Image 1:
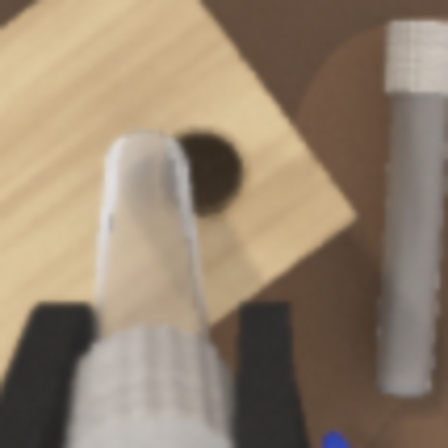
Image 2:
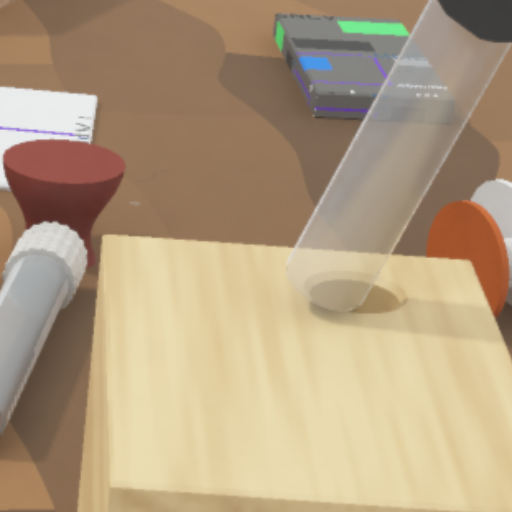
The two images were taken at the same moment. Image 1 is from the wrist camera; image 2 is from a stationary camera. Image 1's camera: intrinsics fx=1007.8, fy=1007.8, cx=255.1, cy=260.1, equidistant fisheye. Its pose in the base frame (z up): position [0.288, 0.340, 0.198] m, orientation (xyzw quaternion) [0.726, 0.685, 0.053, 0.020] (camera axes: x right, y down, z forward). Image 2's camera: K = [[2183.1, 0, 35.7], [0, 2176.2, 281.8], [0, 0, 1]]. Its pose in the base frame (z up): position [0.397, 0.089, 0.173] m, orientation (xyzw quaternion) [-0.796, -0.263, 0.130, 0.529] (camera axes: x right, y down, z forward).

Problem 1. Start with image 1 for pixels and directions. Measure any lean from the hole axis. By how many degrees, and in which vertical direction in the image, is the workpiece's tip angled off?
19° up

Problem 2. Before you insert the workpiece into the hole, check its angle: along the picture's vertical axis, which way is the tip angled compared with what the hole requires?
Up

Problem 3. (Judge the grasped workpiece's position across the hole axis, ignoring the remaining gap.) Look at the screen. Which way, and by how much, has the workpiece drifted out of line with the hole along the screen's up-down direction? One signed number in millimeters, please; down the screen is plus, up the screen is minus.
-1.1 mm

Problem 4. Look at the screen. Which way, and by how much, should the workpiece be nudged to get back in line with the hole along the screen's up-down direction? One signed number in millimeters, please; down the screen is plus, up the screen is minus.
+1.1 mm
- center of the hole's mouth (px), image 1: (201, 174)
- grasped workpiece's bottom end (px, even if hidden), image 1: (146, 166)
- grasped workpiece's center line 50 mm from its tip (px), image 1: (151, 350)
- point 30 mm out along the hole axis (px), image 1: (200, 178)
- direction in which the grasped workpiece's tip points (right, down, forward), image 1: [-0.11, -0.42, 0.90]
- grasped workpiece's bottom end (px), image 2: (321, 287)
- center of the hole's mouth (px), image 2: (355, 291)
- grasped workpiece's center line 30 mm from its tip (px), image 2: (426, 100)
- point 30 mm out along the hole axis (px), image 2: (386, 80)
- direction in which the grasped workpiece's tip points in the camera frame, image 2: [-0.37, 0.78, 0.51]
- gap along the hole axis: 2.7 mm
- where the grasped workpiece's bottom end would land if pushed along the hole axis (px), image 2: (319, 305)
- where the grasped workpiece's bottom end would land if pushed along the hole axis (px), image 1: (147, 166)

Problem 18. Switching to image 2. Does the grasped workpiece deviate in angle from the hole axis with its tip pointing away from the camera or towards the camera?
away

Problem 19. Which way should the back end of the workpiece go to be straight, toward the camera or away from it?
Away from the camera, by 6°.
